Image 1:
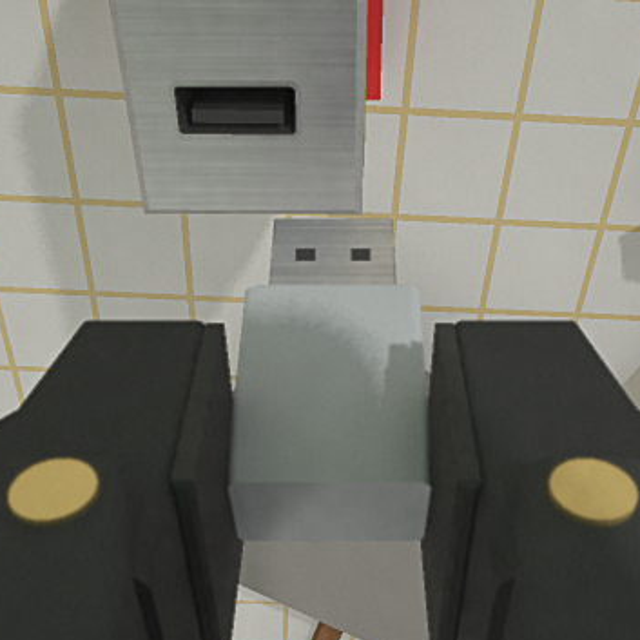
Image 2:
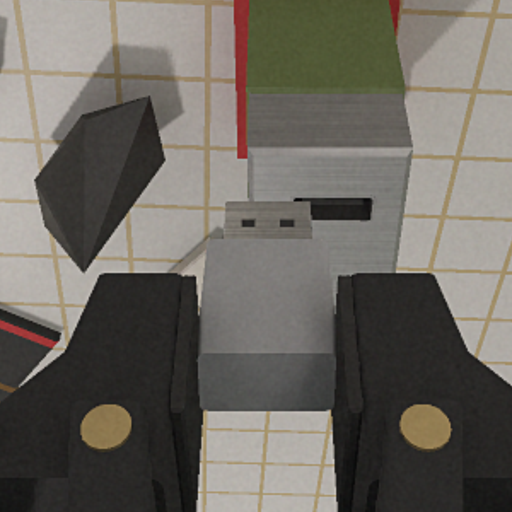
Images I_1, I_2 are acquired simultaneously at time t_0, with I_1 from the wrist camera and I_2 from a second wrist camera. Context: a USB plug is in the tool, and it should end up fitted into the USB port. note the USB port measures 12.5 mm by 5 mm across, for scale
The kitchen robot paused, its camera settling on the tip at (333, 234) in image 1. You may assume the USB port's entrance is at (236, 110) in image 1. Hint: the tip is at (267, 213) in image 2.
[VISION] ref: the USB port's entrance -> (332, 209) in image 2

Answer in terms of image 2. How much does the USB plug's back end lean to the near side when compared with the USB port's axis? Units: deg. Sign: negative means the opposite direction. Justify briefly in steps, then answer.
If it were straight, the USB plug would be seen about 45° from end-on
It's seen about 34° from end-on
Its back end leans 45 - 34 = 11° to the near side, so its tip points to the far side
=> 11

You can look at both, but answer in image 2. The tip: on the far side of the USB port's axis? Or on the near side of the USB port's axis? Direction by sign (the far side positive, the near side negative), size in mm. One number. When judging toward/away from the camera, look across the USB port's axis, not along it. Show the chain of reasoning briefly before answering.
Image 2: tip at (267, 213), USB port at (332, 209)
Image 1: tip at (333, 234), USB port at (236, 110)
Let g be the gap along the axis, d the offset away from image 2's camera, and s the offset to the right in image 2
s ≈ -9.7 mm
In image 2 it looks 0.0 mm out along the axis: 0.7 g + 0.71 d + 0.03 s = 0.0
In image 1 it looks 8.2 mm out along the axis: 0.36 g - 0.86 d + 0.36 s = 8.2
Solving: g = 10.0 mm, d = -9.4 mm
=> -9.4
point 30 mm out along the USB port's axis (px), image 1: (197, 251)
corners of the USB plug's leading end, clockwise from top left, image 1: (273, 216), (393, 216), (391, 252), (276, 252)
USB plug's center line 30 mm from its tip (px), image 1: (330, 476)
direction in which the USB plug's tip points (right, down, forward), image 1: [0.00, -0.79, 0.61]
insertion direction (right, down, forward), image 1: [0.00, -0.66, 0.75]
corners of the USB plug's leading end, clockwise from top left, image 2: (225, 200), (310, 200), (309, 226), (226, 226)
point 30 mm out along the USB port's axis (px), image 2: (344, 368)
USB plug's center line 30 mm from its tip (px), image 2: (267, 360)
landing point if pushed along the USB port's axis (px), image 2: (268, 166)
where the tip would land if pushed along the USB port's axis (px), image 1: (334, 192)
